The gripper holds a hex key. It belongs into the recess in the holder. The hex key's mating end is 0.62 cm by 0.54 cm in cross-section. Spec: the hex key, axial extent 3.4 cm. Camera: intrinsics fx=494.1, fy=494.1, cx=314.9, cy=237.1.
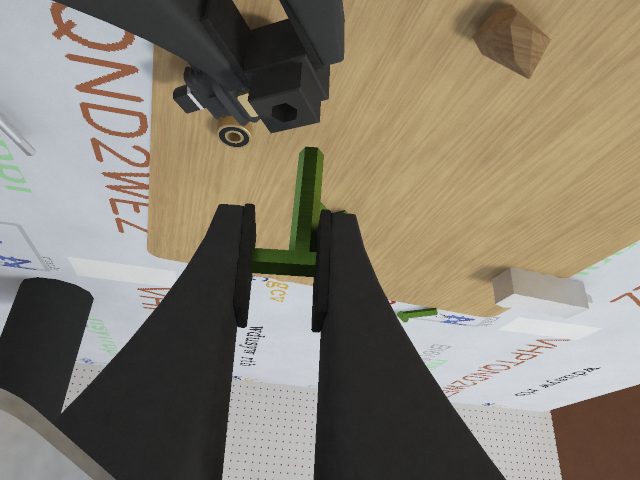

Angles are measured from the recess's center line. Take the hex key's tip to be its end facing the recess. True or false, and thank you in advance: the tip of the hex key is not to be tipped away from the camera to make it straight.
True
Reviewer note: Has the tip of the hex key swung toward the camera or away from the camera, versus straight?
The tip has swung 2.1° away from the camera.
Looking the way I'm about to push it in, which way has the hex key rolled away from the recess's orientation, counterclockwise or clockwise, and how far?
Clockwise, 22.0°.
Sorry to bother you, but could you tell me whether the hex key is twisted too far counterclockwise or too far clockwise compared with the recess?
Clockwise
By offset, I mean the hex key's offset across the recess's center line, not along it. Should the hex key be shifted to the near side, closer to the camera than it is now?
Yes
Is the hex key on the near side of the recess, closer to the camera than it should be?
No
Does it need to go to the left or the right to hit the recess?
left
